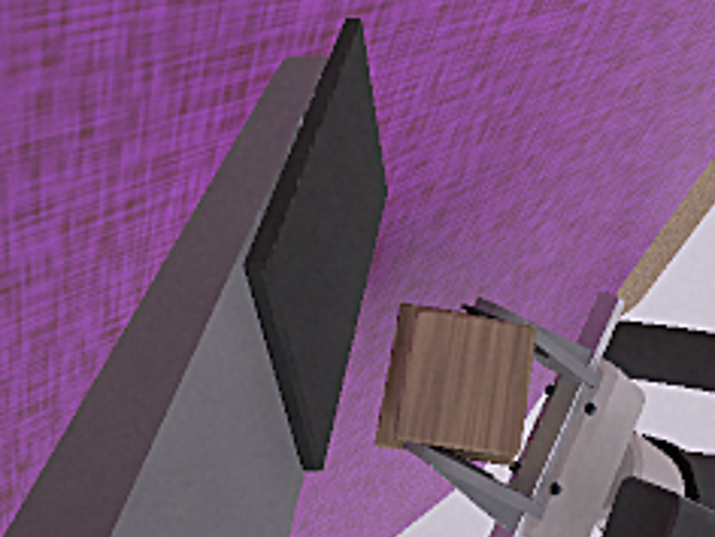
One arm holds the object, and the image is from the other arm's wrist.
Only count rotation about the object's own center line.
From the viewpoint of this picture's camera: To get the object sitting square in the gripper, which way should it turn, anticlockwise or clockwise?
Clockwise

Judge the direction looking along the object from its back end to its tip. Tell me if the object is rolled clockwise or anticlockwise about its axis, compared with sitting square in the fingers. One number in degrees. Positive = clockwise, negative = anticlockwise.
+19

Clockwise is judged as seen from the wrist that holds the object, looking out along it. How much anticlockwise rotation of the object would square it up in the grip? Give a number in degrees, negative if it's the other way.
+19

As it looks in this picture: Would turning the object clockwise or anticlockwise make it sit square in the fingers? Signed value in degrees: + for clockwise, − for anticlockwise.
+19
